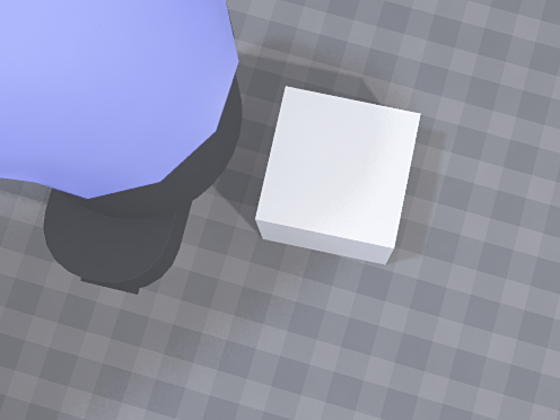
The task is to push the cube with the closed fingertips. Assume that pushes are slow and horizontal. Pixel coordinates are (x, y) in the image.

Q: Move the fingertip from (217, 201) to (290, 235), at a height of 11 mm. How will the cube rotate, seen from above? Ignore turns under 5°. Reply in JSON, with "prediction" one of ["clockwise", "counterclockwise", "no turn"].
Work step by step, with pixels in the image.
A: In the image, it goes mostly right.
The center of mass is at (337, 179). Projected to the push's height, it's at (337, 187).
The push's line passes below the center of mass.
Pushing right, below the center of mass, turns it counterclockwise.
Answer: {"prediction": "counterclockwise"}
